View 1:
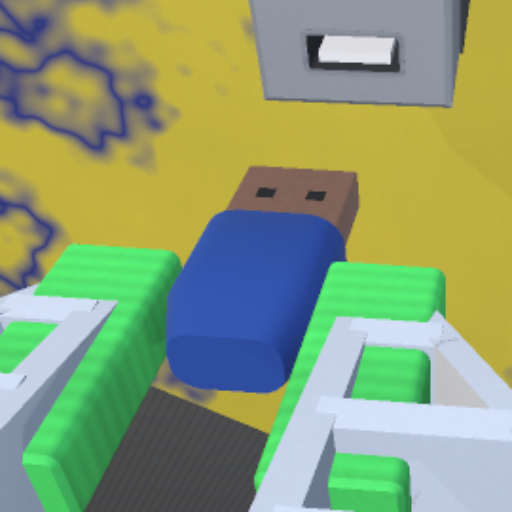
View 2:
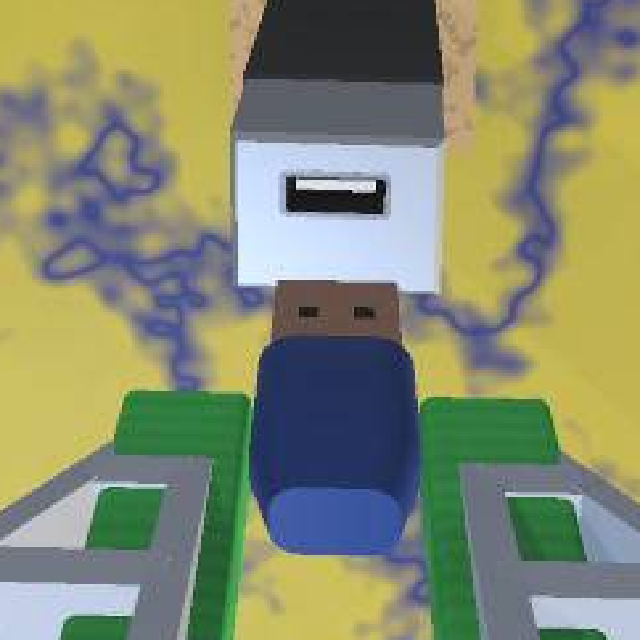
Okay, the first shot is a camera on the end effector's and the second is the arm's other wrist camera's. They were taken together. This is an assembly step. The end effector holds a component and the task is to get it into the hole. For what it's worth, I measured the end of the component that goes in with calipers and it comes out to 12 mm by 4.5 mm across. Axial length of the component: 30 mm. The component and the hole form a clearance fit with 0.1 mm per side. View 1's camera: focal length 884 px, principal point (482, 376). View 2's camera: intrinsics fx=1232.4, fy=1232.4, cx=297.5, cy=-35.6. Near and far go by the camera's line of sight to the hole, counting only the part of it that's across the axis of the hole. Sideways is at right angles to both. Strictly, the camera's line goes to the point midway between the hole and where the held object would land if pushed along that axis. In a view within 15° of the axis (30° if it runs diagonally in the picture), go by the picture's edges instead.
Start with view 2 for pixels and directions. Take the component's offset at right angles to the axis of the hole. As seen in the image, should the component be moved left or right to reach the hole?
Left
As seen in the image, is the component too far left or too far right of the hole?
Too far right
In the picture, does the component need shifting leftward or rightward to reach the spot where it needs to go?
It needs shifting leftward.
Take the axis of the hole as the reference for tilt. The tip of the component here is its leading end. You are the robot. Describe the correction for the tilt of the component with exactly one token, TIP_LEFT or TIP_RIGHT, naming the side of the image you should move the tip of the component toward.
TIP_RIGHT
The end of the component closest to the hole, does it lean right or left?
It leans left.
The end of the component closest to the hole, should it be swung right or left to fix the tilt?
It should be swung right.
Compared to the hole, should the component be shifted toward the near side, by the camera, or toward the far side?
Toward the far side, 3 mm.
